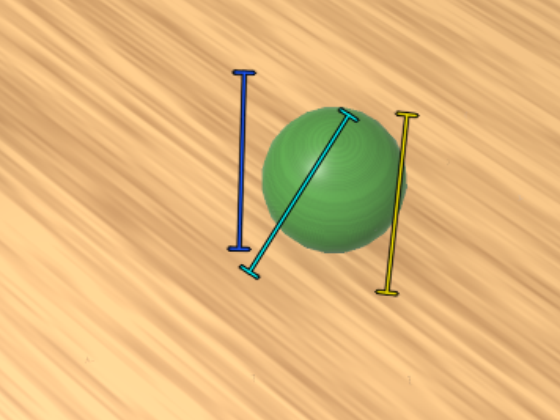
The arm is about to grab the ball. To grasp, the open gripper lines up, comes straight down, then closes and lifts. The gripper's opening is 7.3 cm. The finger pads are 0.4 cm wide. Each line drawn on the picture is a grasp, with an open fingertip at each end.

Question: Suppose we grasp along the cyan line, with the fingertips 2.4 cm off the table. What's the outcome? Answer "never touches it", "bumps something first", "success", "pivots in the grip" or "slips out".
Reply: success
